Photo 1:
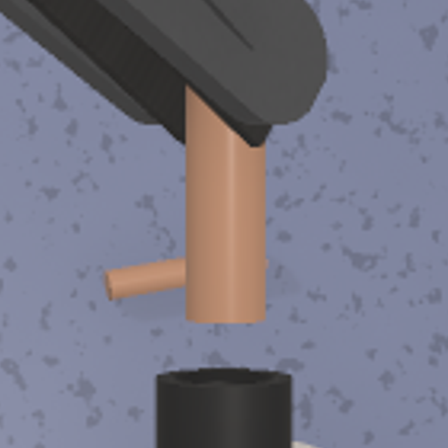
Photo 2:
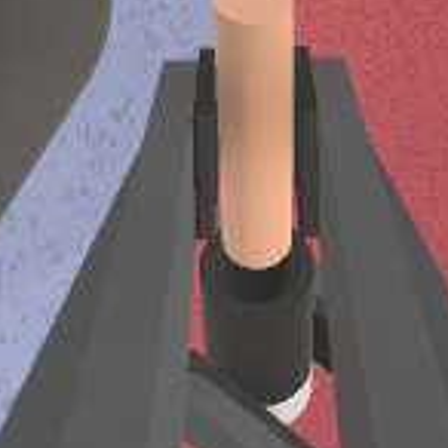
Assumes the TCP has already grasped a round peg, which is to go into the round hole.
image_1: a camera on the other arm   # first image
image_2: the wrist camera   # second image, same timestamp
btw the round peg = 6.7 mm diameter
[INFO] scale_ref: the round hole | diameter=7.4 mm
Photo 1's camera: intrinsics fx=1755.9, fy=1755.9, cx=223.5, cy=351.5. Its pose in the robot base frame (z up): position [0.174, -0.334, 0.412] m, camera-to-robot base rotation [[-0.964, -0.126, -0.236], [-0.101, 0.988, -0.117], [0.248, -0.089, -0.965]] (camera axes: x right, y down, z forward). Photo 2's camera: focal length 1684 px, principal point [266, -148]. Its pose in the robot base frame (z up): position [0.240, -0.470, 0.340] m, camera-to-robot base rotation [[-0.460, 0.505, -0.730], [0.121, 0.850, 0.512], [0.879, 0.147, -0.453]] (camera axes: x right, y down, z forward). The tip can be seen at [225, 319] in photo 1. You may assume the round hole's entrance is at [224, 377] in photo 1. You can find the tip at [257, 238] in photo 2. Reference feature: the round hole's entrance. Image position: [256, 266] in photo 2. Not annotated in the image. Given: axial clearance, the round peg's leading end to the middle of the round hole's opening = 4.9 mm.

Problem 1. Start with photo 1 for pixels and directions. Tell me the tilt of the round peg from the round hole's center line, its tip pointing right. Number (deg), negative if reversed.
0.0
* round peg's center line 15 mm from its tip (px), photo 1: [225, 139]
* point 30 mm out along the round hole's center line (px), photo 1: [224, 15]
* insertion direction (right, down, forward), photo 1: [0.00, 0.99, 0.12]
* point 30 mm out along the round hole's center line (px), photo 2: [253, 81]
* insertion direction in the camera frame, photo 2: [0.01, 0.71, 0.70]
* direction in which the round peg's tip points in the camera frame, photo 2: [0.01, 0.71, 0.70]
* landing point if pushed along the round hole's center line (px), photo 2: [257, 265]
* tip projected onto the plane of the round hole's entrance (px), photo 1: [225, 377]
